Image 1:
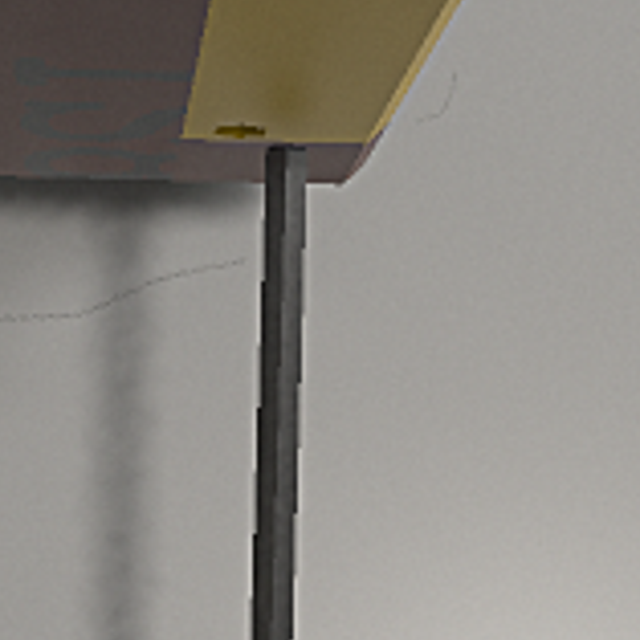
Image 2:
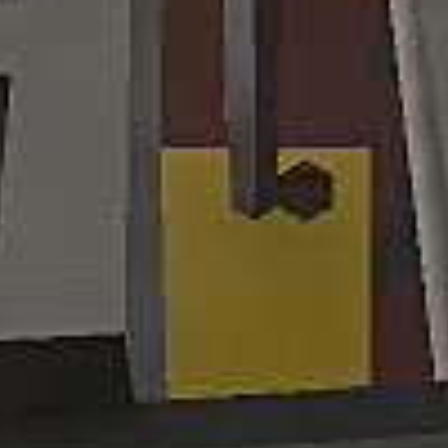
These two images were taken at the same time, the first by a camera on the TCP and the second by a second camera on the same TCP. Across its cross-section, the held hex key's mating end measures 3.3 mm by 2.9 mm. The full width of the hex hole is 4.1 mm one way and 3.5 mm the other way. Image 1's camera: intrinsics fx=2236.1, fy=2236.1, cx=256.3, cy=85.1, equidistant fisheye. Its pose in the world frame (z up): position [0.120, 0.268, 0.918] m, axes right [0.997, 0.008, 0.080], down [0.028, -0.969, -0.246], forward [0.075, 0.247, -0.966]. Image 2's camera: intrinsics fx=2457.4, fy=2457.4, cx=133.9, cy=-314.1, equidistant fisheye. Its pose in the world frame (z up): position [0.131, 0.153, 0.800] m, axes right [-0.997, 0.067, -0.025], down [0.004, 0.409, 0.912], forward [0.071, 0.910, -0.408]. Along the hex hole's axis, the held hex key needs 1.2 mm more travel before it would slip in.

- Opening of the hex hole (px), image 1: (240, 131)
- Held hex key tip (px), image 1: (286, 147)
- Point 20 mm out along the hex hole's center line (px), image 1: (237, 418)
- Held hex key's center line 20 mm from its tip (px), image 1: (277, 437)
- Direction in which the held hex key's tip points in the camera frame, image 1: [0.03, -0.99, 0.16]
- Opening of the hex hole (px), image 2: (305, 190)
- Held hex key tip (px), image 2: (253, 196)
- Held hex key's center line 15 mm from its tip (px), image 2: (253, 116)
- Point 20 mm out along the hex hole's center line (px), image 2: (305, 112)
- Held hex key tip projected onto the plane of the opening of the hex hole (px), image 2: (254, 200)
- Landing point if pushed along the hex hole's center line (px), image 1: (286, 130)
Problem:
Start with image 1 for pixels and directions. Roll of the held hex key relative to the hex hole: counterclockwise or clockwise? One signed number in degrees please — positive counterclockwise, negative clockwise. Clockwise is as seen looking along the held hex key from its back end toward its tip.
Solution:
4.6
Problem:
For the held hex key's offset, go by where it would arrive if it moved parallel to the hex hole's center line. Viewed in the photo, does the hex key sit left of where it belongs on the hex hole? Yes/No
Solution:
No
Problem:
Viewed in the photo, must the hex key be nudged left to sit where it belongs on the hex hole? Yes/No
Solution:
Yes
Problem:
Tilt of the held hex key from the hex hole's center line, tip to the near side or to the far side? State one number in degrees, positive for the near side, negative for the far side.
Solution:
5.1
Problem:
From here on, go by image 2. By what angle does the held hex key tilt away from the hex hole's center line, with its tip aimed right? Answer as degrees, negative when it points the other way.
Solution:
-1.1
